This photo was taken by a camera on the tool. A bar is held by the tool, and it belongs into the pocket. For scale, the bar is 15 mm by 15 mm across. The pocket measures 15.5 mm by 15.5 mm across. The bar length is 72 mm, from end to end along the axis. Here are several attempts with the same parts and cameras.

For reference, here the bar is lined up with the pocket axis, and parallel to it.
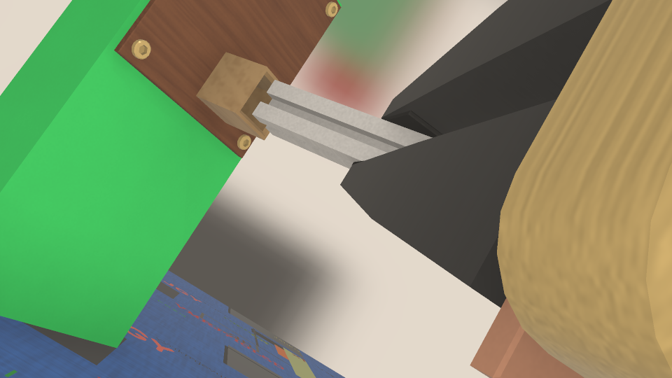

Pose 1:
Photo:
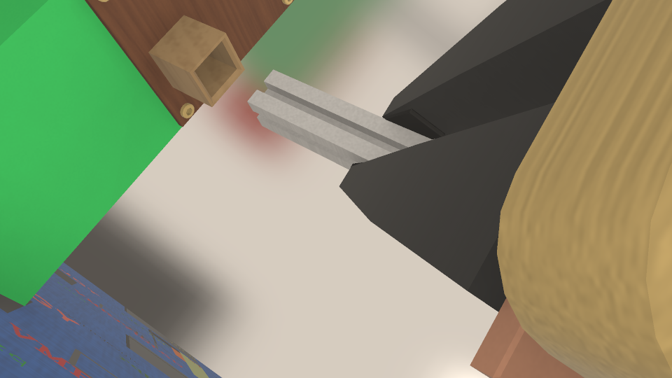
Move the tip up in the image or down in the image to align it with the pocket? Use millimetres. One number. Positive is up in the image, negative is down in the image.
+1.4
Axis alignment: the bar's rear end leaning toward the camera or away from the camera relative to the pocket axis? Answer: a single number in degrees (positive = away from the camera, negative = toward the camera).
0
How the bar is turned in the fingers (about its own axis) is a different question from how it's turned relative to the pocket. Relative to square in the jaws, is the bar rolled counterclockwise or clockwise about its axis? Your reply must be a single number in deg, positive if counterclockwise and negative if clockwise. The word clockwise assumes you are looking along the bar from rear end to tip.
-7
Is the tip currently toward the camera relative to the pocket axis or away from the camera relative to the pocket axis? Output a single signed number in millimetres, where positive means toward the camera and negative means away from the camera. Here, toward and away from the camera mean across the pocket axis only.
-1.2
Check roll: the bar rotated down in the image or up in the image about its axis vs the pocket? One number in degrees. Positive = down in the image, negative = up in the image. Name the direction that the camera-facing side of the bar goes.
+2
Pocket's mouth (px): (218, 70)
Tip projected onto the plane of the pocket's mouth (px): (219, 75)
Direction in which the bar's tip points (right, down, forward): [-0.79, -0.42, 0.44]

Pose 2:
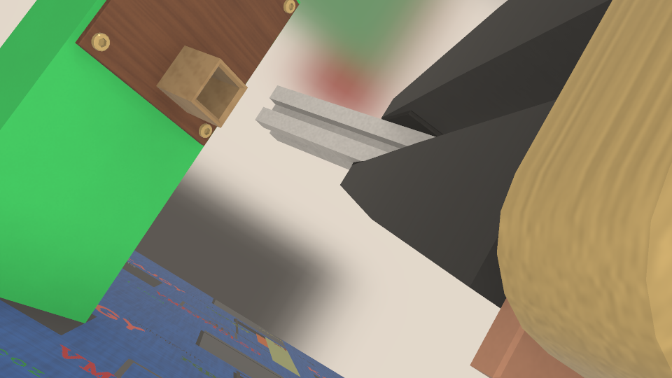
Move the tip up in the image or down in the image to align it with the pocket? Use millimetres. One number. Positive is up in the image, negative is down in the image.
-1.5
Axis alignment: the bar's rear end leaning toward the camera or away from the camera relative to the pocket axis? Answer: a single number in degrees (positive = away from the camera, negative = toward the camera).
-4
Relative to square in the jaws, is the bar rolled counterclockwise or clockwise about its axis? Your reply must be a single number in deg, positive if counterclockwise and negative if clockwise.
0
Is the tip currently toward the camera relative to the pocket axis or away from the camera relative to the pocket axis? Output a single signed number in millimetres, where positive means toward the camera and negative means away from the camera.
-0.9
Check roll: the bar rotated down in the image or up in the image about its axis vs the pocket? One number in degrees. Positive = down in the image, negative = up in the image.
0
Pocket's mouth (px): (220, 94)
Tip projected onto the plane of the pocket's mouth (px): (223, 91)
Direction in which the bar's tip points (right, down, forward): [-0.73, -0.32, 0.60]

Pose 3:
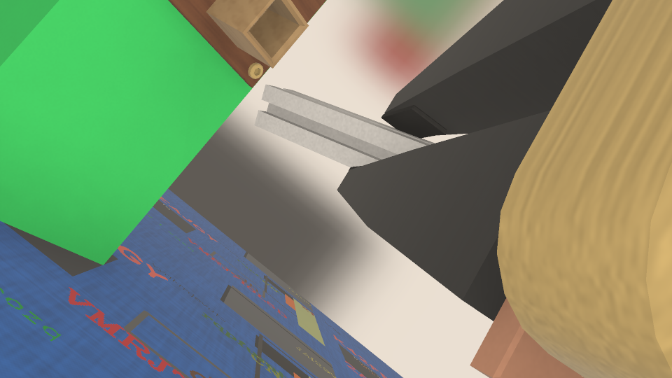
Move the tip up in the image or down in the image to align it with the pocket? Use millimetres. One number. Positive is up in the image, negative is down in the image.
+24.0
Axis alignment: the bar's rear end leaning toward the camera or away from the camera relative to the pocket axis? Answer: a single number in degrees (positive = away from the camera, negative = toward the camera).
+3
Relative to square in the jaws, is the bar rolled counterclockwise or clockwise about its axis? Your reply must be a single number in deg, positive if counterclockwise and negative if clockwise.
+26
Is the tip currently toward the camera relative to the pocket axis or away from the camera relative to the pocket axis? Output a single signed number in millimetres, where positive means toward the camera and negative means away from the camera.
-14.0
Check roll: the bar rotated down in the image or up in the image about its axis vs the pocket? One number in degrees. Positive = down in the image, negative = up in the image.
+26
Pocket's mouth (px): (277, 29)
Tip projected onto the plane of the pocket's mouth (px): (268, 103)
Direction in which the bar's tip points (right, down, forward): [-0.76, -0.36, 0.55]
